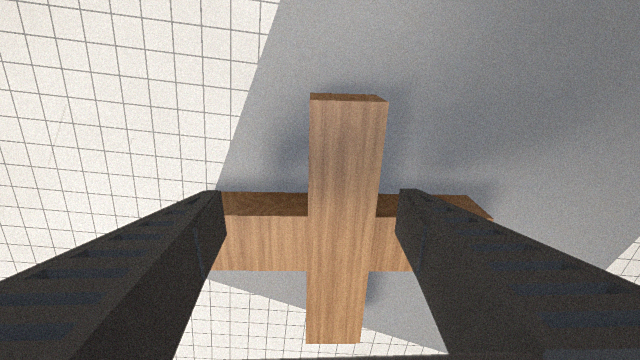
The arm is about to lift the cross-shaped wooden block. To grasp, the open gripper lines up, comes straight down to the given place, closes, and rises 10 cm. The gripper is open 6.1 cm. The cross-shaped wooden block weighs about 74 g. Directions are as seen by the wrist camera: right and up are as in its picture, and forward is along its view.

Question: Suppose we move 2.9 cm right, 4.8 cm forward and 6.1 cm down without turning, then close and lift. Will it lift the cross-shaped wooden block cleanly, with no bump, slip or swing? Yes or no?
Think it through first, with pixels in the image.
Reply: Open fingertips: (311, 320) and (428, 318)
Their height above the table: 1.1 cm
Way in: a finger hits the cross-shaped wooden block at (309, 343).
Answer: No
